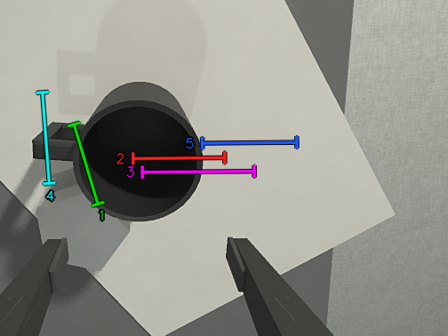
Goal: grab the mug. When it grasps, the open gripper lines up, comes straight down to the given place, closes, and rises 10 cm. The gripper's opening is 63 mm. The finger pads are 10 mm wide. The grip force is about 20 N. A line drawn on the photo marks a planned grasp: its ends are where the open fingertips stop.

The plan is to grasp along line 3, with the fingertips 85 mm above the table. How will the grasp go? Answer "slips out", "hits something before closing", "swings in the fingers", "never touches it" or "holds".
never touches it
